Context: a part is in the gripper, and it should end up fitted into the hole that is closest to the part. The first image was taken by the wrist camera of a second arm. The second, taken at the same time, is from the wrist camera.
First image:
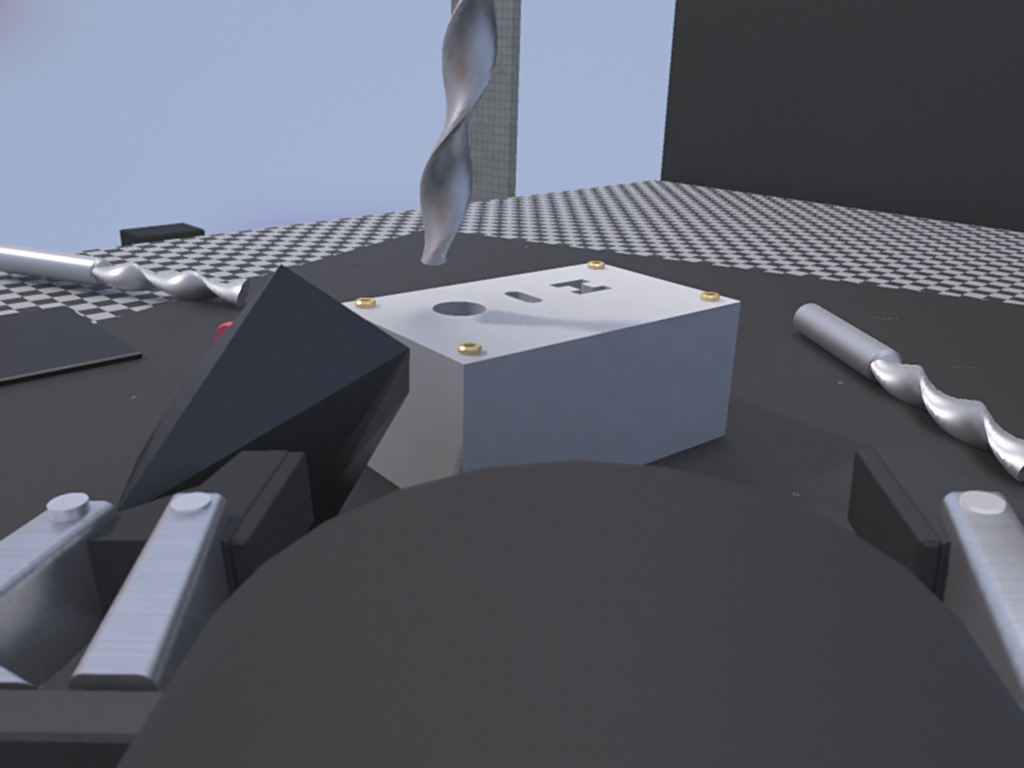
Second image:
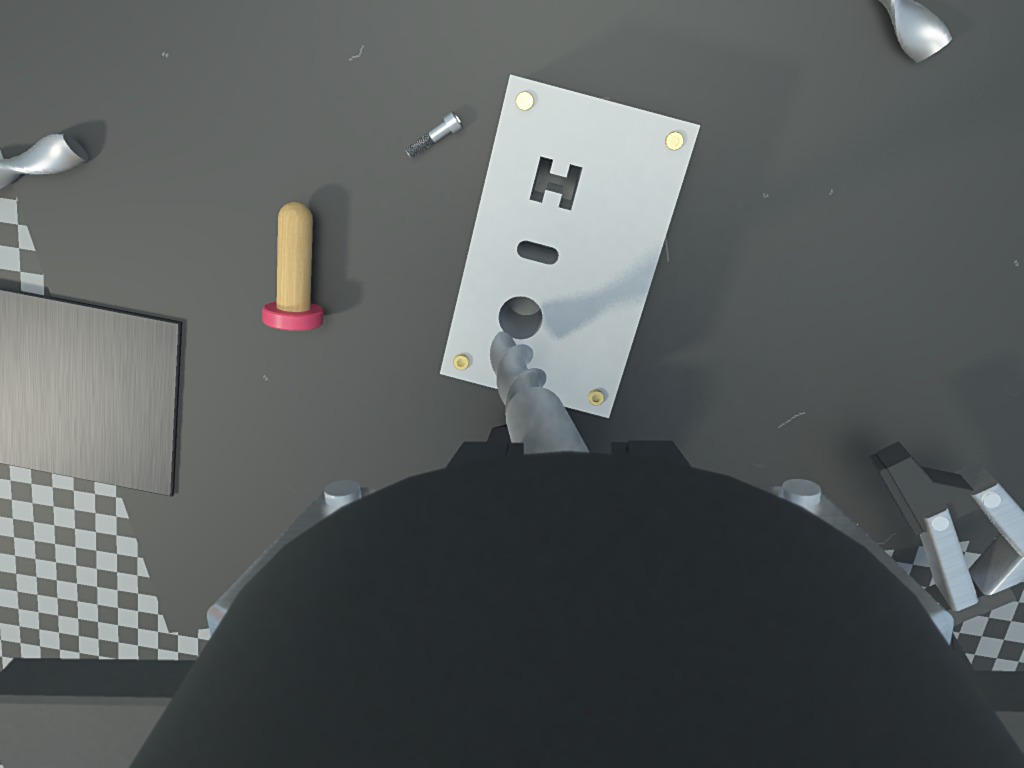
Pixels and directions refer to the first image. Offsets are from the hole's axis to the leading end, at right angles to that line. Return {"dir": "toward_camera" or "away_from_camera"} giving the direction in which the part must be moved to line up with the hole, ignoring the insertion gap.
{"dir": "away_from_camera"}
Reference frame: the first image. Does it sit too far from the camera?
No.
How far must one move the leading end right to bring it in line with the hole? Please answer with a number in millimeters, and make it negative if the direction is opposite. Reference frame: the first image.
6.0
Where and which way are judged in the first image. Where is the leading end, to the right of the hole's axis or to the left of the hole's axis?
Left
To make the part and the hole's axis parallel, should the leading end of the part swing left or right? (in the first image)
Right
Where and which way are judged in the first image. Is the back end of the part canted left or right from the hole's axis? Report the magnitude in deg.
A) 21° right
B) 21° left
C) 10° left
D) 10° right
D
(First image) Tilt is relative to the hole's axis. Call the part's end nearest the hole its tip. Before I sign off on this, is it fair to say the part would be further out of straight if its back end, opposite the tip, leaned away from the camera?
No
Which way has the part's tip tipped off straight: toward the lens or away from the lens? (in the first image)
Away from the lens, by 2°.
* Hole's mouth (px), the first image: (459, 308)
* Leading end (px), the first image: (433, 259)
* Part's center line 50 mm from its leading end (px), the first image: (473, 30)
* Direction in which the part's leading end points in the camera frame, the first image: [-0.20, 0.91, 0.36]
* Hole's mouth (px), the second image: (520, 317)
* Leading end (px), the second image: (508, 349)
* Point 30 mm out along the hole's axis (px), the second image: (513, 345)
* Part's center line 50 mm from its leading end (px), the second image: (525, 391)
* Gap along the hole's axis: 12.4 mm
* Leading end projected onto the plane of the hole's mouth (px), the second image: (511, 338)
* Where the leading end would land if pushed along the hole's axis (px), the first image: (433, 311)
